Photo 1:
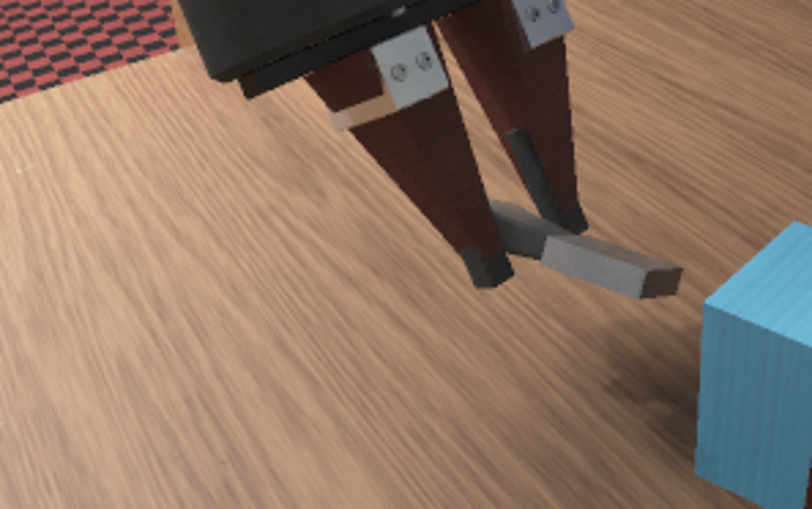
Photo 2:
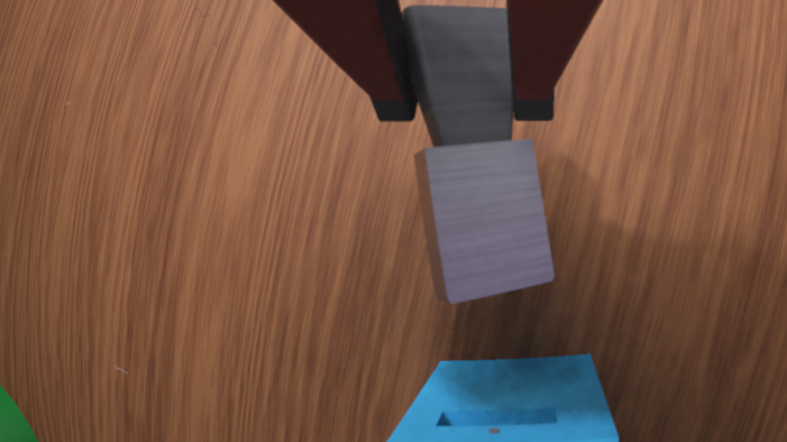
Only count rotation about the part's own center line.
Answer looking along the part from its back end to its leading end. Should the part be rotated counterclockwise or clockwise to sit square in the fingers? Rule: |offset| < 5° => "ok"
Clockwise
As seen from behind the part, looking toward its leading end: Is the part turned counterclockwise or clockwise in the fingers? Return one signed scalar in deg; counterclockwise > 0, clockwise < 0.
29.6
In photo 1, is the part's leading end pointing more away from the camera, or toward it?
Toward
